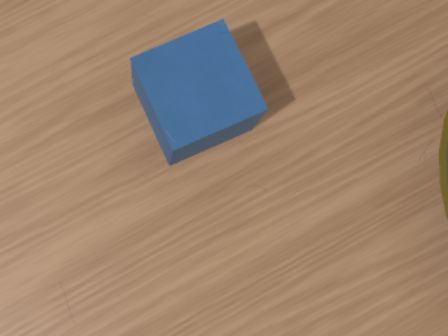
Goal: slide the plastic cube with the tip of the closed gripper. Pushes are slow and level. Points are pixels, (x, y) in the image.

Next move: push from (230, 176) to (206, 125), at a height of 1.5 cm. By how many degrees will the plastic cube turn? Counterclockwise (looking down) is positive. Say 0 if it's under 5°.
0
